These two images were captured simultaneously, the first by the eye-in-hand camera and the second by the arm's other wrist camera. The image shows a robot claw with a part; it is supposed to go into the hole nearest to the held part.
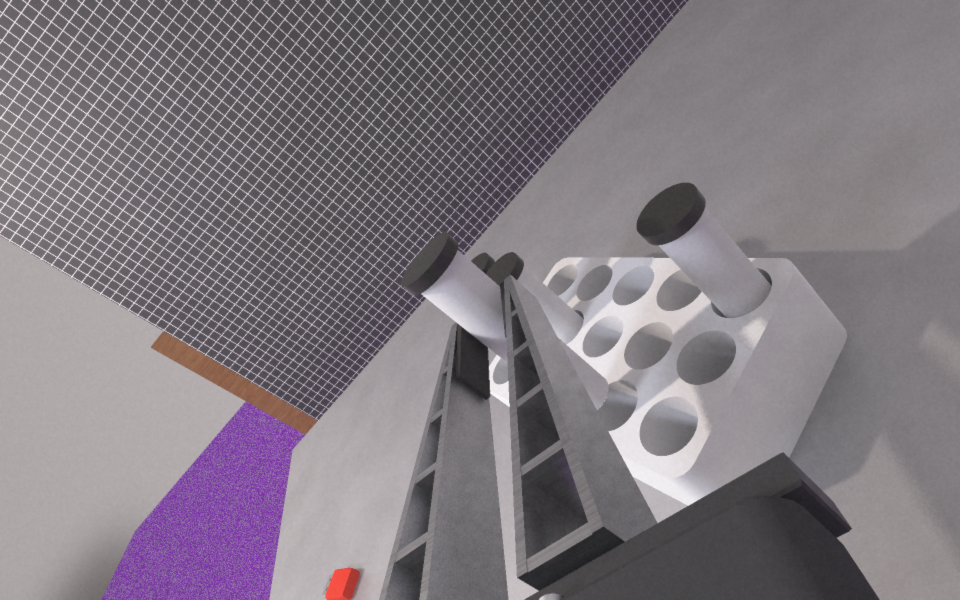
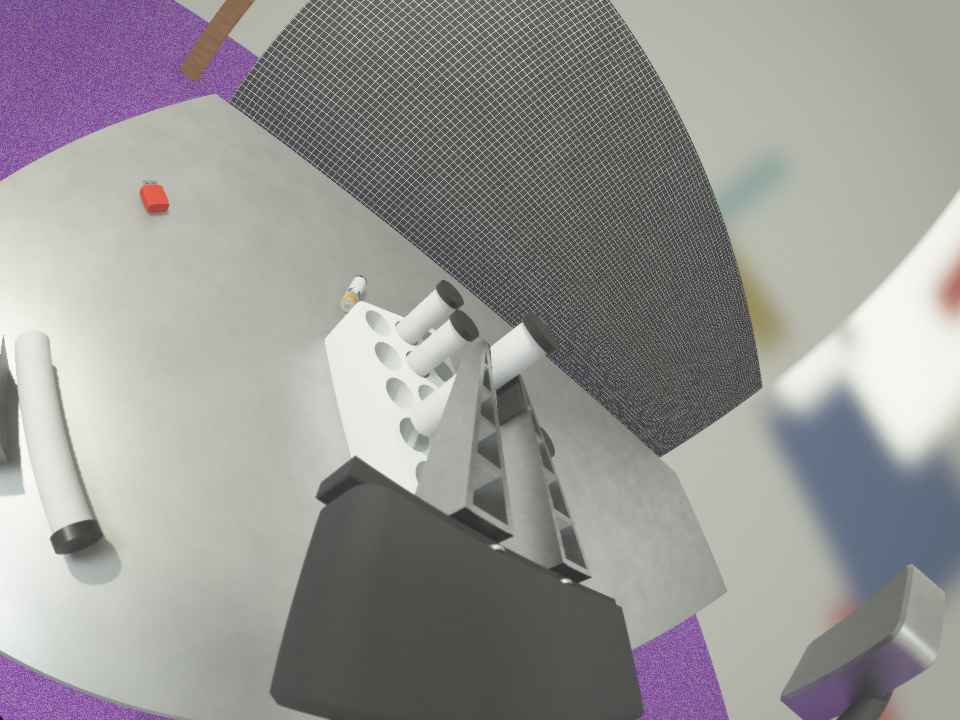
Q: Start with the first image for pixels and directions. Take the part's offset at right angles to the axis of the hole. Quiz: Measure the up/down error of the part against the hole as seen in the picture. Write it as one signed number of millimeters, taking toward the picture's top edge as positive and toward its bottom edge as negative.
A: -4 mm

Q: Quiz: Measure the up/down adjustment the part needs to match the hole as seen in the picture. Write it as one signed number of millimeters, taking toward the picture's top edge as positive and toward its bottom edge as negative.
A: +4 mm

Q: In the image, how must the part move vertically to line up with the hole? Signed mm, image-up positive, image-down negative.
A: +4 mm

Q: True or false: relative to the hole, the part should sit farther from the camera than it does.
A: False

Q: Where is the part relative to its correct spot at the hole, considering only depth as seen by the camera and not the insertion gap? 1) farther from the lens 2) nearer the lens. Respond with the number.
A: 1

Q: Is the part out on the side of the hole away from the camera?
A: Yes

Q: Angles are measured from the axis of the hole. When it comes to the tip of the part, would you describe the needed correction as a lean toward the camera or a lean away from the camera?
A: Away

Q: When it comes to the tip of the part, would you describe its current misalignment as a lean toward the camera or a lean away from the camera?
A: Toward
